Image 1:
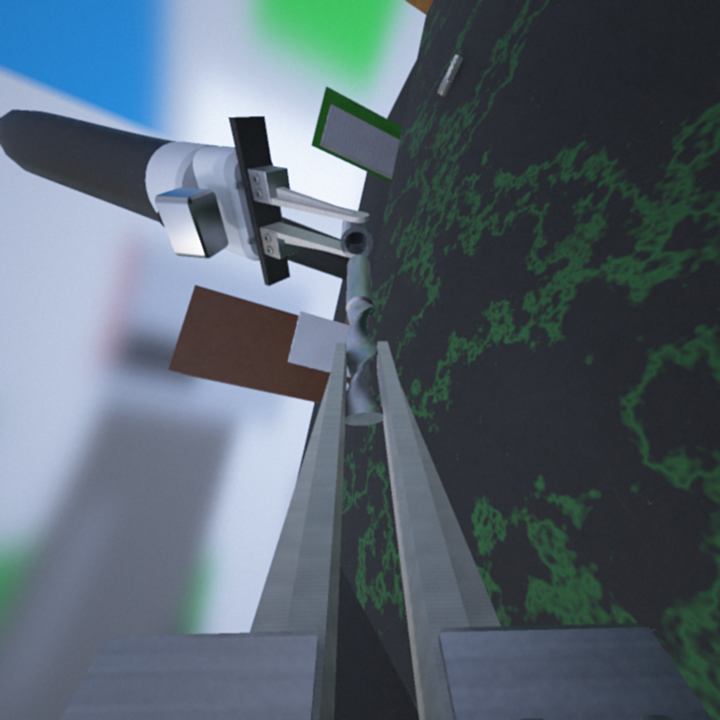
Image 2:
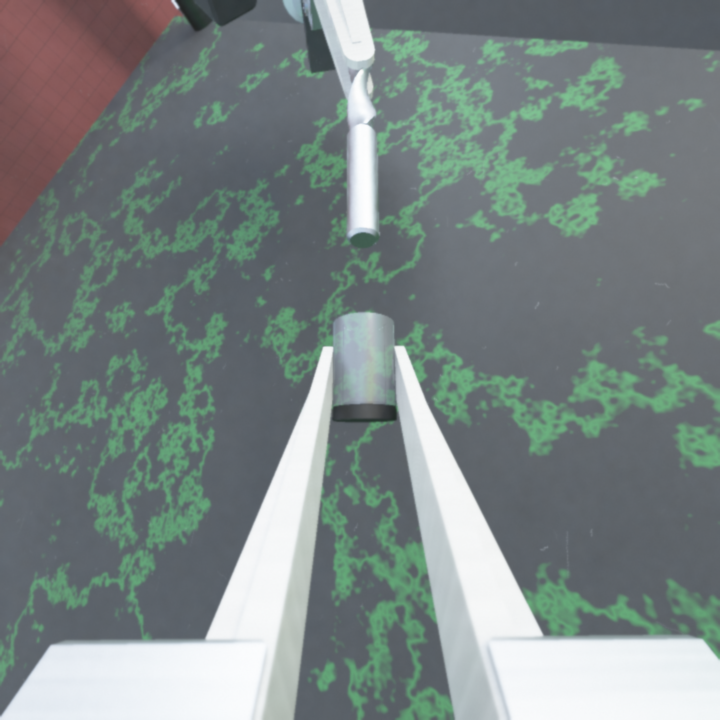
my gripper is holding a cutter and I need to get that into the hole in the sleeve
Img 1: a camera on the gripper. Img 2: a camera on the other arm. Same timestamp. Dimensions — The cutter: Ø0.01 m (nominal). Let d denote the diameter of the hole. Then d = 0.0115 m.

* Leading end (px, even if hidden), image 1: (358, 264)
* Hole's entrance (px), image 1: (356, 243)
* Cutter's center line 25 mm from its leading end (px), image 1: (359, 290)
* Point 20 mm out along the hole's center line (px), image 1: (357, 258)
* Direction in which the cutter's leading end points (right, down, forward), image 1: [-0.02, -0.64, 0.77]
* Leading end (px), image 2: (363, 240)
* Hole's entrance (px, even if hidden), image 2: (363, 324)
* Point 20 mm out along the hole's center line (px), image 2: (362, 260)
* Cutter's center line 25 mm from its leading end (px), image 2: (362, 172)
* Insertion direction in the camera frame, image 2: [0.01, 0.97, -0.25]
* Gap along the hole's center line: 27.3 mm
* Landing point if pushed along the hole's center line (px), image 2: (363, 325)
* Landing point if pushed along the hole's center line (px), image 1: (357, 243)
